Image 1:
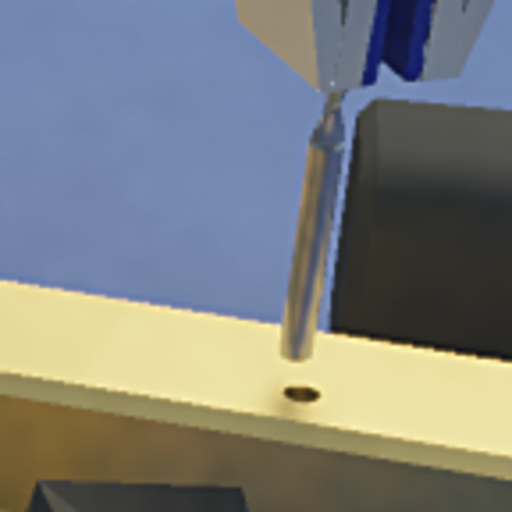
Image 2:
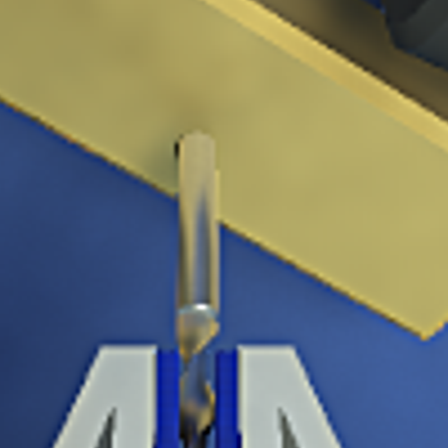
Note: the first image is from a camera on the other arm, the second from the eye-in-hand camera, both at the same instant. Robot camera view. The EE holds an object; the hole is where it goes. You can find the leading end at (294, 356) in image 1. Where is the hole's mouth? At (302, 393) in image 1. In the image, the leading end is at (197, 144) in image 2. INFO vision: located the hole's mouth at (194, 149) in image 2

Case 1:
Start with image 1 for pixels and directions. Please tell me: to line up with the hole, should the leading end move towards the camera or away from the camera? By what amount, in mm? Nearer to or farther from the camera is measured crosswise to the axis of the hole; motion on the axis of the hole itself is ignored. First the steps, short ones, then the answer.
Image 1: leading end at (294, 356), hole at (302, 393)
Image 2: leading end at (197, 144), hole at (194, 149)
Let g be the gap along the axis, d the offset away from image 1's camera, and s the offset to the right in image 1
s ≈ -1.3 mm
In image 1 it looks 3.7 mm out along the axis: 0.89 g + 0.45 d = 3.7
In image 2 it looks -0.5 mm out along the axis: 0.63 g - 0.66 d + 0.4 s = -0.5
Solving: g = 2.8 mm, d = 2.7 mm
Answer: 2.7 mm towards
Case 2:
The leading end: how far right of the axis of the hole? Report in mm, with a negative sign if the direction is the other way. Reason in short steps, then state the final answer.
Leading end at (294, 356), hole at (302, 393)
Gap along the axis ≈ 2.8 mm
Pushed straight in, it lands at (291, 381)
Its miss has a component of 12.4 px left
Scale that way ≈ 9.71 px/mm
Offset = 12.4 / 9.71 = 1.3 mm
Answer: -1.3
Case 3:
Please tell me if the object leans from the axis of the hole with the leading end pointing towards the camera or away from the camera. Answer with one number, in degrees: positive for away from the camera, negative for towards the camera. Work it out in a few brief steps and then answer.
If it were straight, the object would be seen about 64° from end-on
It's seen about 63° from end-on
Its back end leans 64 - 63 = 1° towards the camera, so its leading end points away from the camera
Answer: +1
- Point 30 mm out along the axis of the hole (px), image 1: (341, 110)
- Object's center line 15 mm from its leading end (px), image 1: (315, 219)
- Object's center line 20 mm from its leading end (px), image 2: (197, 294)
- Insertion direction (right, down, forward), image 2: [0.00, -0.61, 0.80]
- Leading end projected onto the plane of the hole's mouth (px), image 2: (197, 126)
